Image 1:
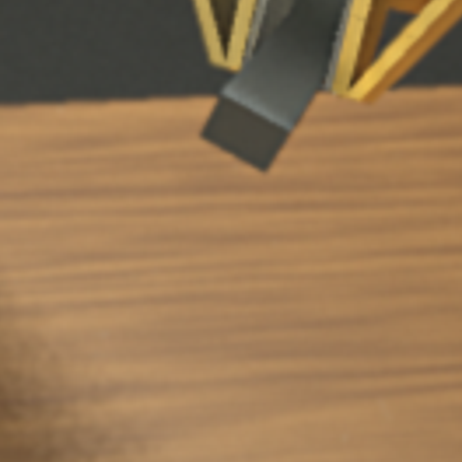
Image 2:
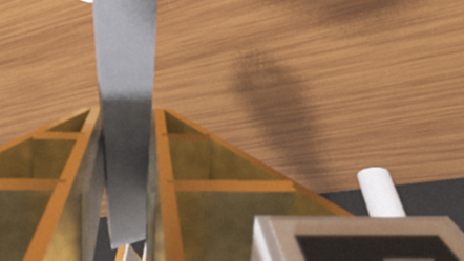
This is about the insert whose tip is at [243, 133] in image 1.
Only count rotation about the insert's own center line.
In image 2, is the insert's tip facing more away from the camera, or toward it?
away
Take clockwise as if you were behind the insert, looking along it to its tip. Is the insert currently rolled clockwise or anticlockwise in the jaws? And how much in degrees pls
anticlockwise, 16 degrees
